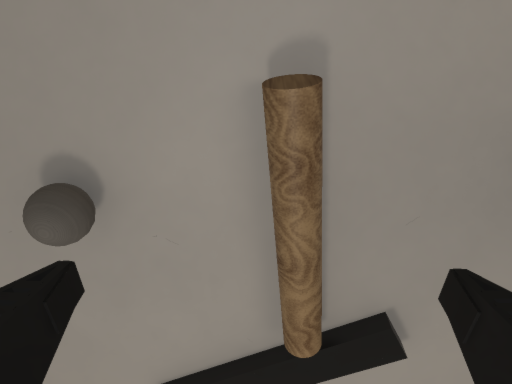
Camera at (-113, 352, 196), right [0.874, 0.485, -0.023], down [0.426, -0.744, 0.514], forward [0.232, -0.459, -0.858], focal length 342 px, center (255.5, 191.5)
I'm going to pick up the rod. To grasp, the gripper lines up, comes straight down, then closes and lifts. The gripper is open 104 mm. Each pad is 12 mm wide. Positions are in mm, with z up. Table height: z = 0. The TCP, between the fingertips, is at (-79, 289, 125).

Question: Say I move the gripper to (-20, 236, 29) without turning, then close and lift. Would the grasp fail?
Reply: Yes

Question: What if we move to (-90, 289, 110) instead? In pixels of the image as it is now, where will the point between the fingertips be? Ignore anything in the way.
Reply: (229, 231)

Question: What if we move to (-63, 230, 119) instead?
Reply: (221, 378)

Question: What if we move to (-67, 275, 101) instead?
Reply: (269, 268)

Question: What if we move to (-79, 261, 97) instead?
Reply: (226, 272)

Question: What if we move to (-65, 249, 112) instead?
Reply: (241, 334)

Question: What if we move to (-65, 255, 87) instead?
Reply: (249, 277)

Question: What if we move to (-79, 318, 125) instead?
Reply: (317, 206)

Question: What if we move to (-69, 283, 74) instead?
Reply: (274, 209)
